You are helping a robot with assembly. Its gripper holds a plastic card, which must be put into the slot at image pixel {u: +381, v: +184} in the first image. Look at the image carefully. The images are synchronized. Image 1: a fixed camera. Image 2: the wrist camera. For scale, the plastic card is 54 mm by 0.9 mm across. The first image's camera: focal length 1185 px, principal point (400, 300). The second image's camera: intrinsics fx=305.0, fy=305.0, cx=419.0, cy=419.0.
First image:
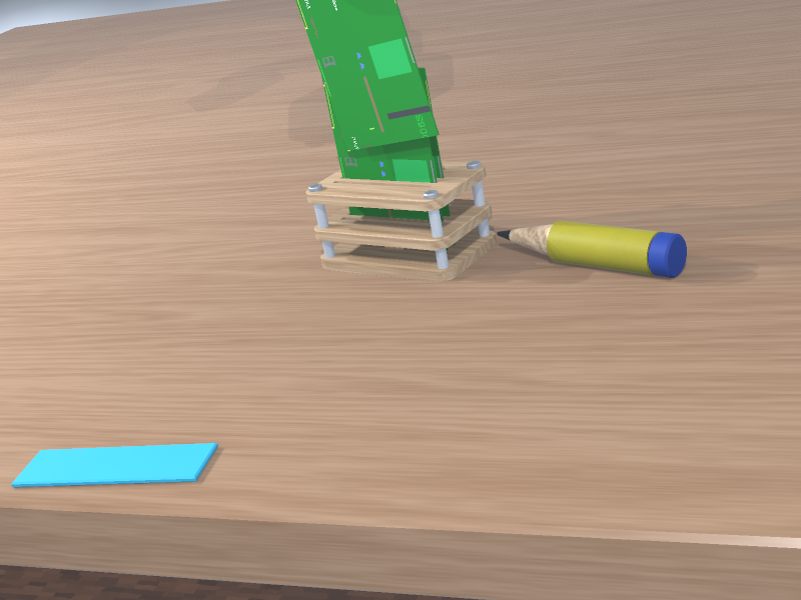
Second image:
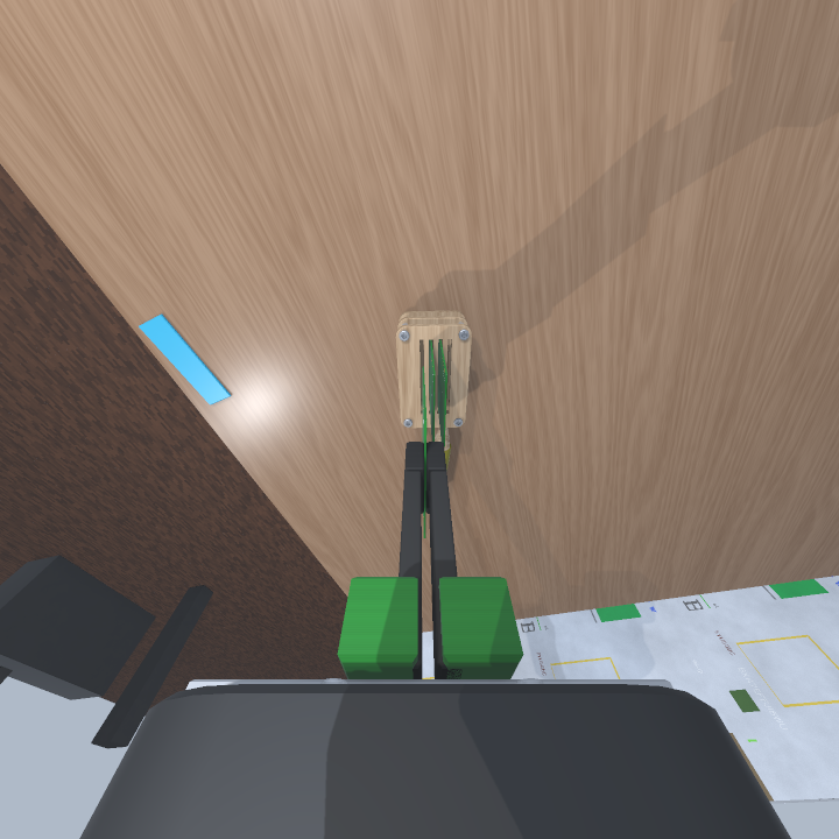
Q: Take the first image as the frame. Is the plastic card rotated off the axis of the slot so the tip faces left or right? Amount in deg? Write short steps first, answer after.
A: Tip at (392, 143)
50 mm back along its center line: (356, 37)
If it were straight, that would be at (371, 35)
The difference has a component of 15.3 px left
At about 2.27 px/mm, that's 15.3 / 2.27 = 6.7 mm
Its rear end leans asin(6.7 / 50) = 8° that way, so its tip points right
=> Right, 8 deg
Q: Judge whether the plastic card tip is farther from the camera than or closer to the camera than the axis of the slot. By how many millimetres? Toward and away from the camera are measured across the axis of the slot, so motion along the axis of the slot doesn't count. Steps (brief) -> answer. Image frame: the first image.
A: The first image: tip at (392, 143), slot at (381, 184)
The second image: tip at (423, 407), slot at (422, 379)
Let g be the gap along the axis, d the offset away from the first image's camera, and s the offset to the right in the first image
s ≈ 8.5 mm
In the first image it looks 17.1 mm out along the axis: 0.95 g + 0.31 d = 17.1
In the second image it looks 0.3 mm across the axis (right is positive): 0.79 d + 0.61 s = 0.3
Solving: g = 20.0 mm, d = -6.2 mm
=> Closer, 6.2 mm
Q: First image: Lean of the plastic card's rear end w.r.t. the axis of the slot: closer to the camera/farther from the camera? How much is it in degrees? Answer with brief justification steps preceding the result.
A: If it were straight, the plastic card would be seen about 74° from end-on
It's seen about 80° from end-on
Its rear end leans 80 - 74 = 6° farther from the camera, so its tip points closer to the camera
=> Farther, 6 deg
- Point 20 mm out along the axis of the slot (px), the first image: (373, 143)
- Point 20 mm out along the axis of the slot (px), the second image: (422, 393)
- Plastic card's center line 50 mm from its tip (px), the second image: (424, 442)
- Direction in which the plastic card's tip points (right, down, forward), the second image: [0.00, -0.39, 0.92]
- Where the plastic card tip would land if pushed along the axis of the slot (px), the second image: (422, 393)
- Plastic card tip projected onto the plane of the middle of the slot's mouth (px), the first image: (400, 184)
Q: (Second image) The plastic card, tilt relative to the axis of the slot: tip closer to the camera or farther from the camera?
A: Farther
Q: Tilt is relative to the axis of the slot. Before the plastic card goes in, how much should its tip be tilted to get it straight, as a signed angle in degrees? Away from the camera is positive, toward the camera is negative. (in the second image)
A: -10°
